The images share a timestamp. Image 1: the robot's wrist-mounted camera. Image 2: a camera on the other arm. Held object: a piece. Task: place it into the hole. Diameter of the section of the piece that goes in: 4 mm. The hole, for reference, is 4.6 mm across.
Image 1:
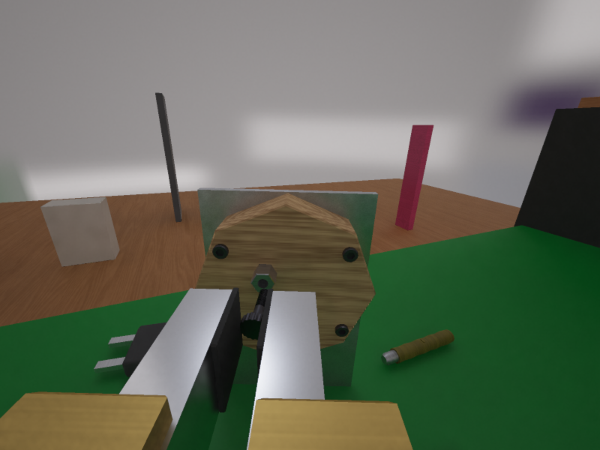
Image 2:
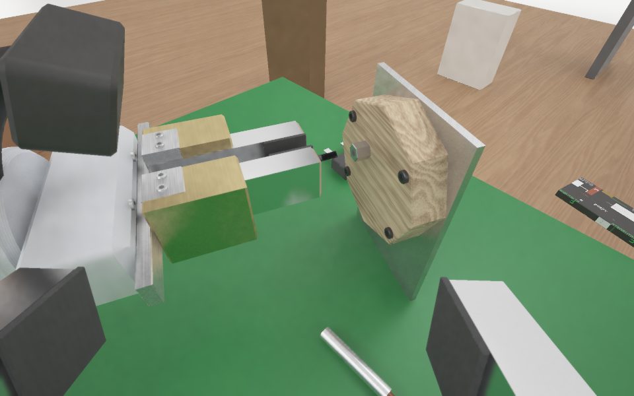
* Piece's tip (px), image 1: [264, 292]
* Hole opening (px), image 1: [262, 283]
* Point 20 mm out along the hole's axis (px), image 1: [255, 314]
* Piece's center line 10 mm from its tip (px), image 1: [259, 311]
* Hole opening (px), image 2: [353, 152]
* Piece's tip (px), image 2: [336, 154]
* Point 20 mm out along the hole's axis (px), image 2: [320, 160]
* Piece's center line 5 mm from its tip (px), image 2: [327, 156]
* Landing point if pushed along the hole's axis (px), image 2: [355, 149]
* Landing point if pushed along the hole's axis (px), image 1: [268, 275]
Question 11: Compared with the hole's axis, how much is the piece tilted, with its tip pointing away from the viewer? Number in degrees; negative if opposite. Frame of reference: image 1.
-8
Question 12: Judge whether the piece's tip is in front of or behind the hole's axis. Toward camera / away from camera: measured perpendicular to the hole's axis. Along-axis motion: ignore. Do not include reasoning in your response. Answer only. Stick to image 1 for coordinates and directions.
In front
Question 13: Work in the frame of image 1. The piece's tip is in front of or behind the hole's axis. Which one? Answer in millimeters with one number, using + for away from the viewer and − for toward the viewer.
-4.5
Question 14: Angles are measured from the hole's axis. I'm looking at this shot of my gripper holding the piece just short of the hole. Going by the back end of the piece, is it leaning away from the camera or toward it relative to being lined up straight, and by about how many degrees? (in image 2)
Away from the camera, 8°
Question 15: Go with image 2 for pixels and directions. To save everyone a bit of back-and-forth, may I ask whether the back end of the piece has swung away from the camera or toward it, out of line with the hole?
Away
